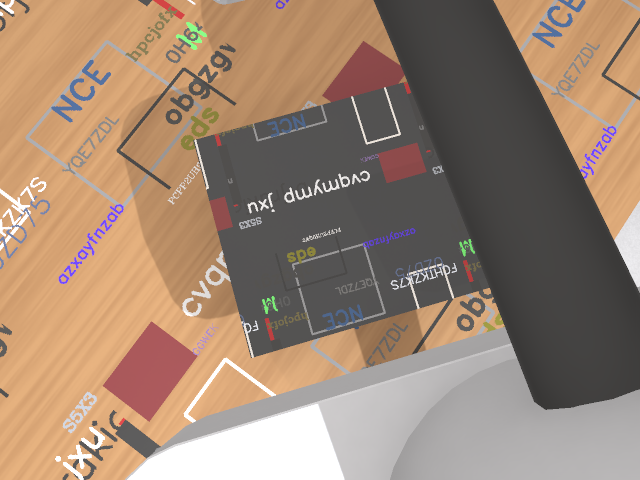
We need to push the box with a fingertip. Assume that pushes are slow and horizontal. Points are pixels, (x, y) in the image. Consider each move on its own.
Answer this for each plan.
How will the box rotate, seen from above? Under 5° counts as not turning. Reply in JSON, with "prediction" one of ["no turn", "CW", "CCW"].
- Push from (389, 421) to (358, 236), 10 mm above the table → {"prediction": "no turn"}
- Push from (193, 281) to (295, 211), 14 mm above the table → {"prediction": "CW"}
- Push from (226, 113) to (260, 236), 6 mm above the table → {"prediction": "CCW"}
